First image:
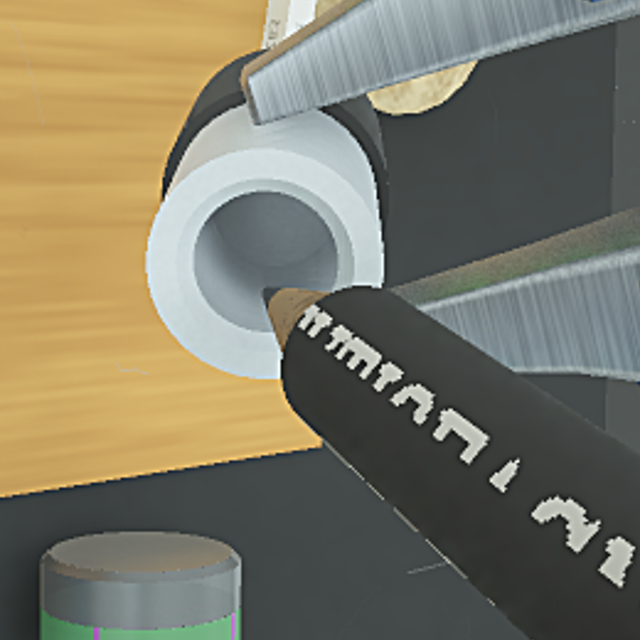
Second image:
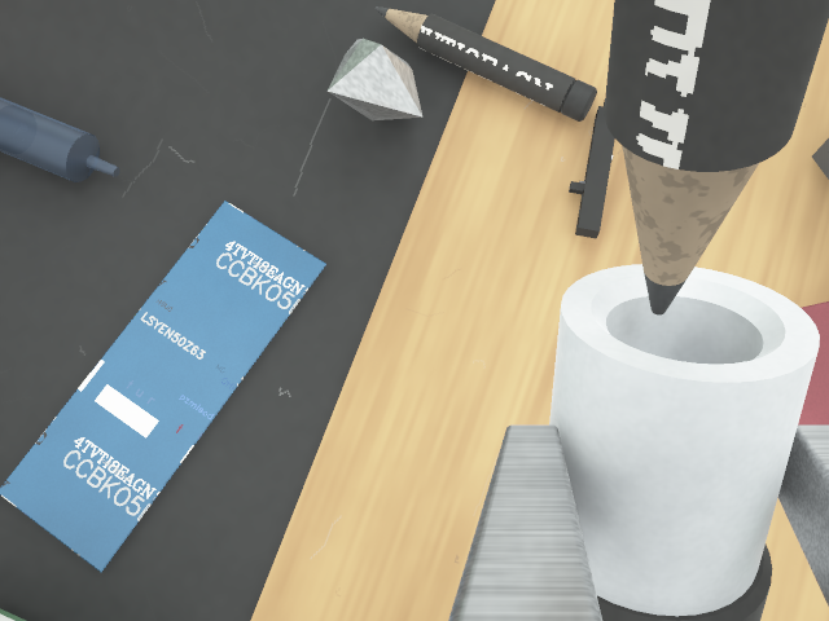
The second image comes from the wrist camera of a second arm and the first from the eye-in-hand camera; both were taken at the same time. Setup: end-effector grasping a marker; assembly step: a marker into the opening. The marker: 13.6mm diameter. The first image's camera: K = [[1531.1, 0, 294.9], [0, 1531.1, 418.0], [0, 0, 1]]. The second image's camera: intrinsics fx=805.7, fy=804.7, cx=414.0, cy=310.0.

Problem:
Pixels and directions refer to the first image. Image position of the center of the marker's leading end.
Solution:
(268, 292)
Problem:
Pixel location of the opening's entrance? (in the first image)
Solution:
(264, 267)
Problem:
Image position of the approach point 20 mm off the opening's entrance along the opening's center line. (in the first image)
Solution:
(255, 330)
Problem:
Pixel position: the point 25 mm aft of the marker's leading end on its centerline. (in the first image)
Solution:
(366, 371)
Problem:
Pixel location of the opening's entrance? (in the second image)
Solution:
(685, 315)
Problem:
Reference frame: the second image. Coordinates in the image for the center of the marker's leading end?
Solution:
(658, 309)
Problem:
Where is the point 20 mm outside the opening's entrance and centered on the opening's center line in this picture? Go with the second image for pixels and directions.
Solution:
(723, 104)
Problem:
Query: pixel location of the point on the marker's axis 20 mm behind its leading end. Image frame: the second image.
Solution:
(692, 138)
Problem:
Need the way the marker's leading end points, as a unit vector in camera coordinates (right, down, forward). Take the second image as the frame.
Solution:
[0.10, 0.65, 0.75]
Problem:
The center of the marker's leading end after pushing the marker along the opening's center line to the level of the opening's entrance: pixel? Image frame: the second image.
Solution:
(657, 313)
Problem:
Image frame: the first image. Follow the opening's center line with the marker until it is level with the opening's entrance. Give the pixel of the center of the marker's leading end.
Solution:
(268, 291)
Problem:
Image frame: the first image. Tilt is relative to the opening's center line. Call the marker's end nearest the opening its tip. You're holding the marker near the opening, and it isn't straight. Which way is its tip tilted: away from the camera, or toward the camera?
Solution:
away
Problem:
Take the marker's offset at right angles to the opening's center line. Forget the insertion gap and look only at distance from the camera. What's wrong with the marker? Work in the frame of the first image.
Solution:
Too far from the camera.
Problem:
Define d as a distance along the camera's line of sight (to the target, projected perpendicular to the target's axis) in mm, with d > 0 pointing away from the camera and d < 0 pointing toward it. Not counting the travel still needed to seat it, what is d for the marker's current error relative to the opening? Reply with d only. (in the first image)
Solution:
2.4
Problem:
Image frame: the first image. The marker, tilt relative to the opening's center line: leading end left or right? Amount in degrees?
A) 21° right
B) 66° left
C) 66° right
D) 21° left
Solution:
D
